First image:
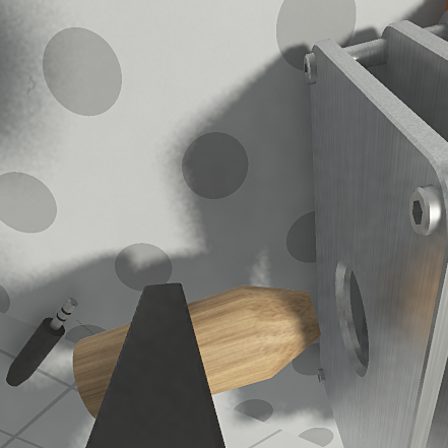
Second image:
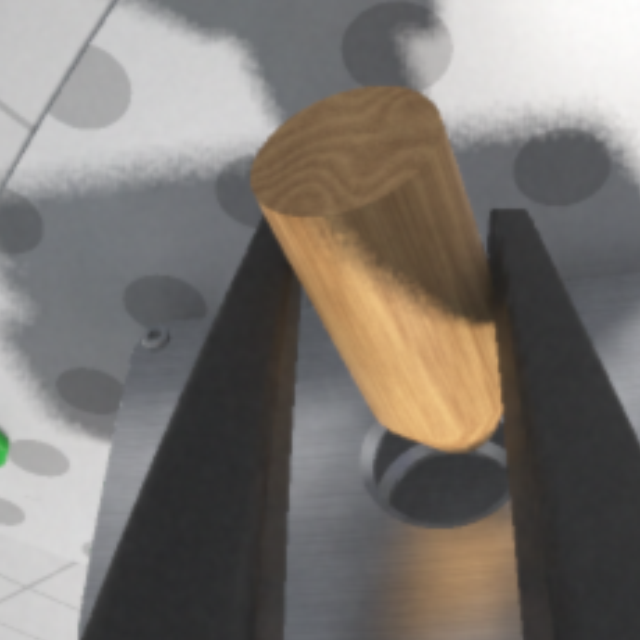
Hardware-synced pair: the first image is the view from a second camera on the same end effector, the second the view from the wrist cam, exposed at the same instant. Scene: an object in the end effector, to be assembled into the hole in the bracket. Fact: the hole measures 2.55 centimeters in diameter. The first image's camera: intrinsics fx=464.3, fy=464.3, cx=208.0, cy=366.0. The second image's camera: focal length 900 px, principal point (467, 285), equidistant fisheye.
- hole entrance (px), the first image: (350, 318)
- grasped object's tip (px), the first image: (314, 313)
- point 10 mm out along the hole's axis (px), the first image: (310, 326)
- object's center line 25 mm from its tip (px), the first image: (217, 343)
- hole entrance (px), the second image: (443, 454)
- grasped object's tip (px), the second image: (463, 424)
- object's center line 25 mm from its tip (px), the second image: (421, 329)
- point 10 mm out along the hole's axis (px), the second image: (437, 421)
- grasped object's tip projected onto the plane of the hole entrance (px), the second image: (467, 454)
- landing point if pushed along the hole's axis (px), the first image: (351, 306)
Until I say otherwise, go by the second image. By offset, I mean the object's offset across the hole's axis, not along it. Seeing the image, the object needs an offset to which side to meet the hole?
The left
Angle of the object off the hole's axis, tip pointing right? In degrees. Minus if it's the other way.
9
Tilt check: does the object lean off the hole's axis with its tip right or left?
right
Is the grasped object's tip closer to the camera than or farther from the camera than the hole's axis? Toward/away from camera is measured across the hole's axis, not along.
closer
